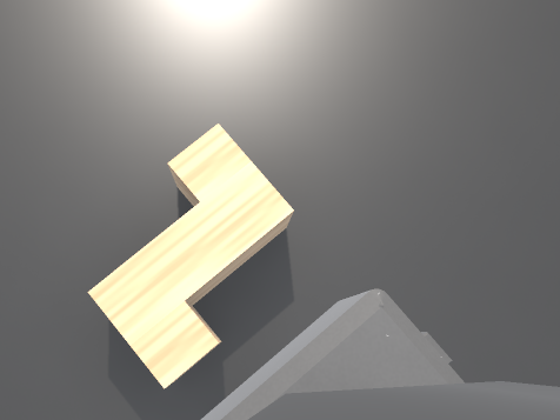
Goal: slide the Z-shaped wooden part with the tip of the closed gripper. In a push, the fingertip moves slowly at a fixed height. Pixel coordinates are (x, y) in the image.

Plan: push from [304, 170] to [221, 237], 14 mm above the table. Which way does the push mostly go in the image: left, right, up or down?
left

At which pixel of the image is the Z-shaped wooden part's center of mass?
[195, 257]

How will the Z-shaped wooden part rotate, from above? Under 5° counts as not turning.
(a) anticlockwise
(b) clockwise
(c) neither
c
